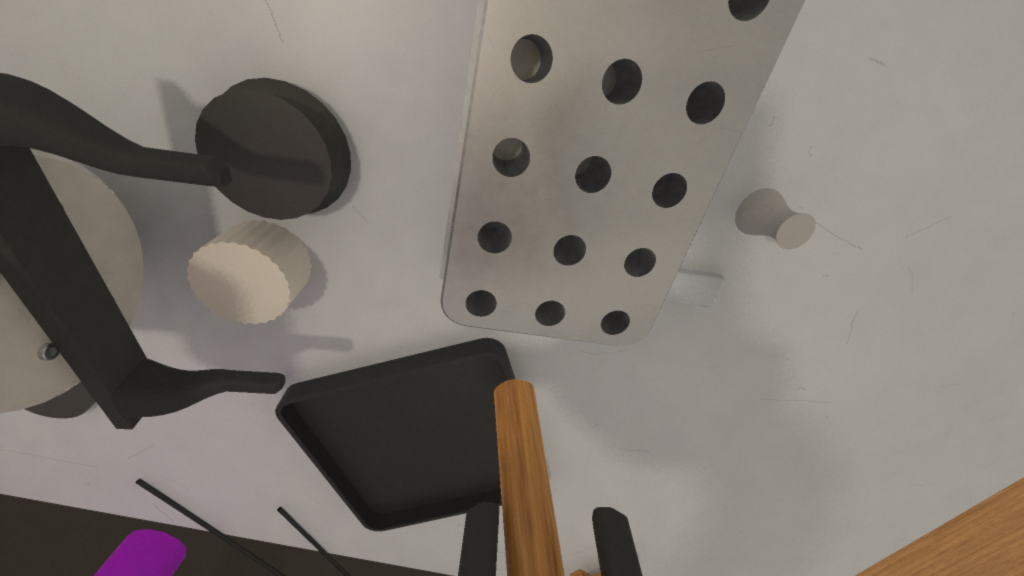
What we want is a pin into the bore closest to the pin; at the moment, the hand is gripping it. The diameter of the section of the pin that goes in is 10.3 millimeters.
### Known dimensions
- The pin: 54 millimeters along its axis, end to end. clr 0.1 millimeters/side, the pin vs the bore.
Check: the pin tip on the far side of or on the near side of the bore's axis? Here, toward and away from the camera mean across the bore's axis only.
far side
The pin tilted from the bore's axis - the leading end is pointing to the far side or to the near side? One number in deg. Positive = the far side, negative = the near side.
-11
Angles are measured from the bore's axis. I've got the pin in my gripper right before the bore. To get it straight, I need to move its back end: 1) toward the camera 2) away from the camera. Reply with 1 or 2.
1
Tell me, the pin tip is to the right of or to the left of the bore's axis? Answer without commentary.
right
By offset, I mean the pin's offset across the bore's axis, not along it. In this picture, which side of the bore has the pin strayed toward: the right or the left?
It has strayed toward the right.
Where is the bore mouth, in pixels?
x=481, y=303
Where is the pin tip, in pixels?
x=514, y=389
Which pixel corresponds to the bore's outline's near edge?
x=480, y=290
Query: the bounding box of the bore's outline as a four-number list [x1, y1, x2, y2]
[465, 290, 496, 316]
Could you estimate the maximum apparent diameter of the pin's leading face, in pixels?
36 px
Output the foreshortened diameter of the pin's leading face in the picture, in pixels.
20 px
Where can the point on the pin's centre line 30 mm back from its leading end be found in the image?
x=529, y=519
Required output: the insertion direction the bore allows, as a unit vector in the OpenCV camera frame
[-0.07, -0.50, 0.87]
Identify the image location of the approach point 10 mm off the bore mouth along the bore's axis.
x=481, y=320
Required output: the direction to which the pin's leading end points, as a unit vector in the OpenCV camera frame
[-0.10, -0.66, 0.75]
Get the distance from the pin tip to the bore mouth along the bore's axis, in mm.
39.0 mm
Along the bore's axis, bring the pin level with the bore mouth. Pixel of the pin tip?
x=505, y=307
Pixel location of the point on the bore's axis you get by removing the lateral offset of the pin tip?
x=481, y=386
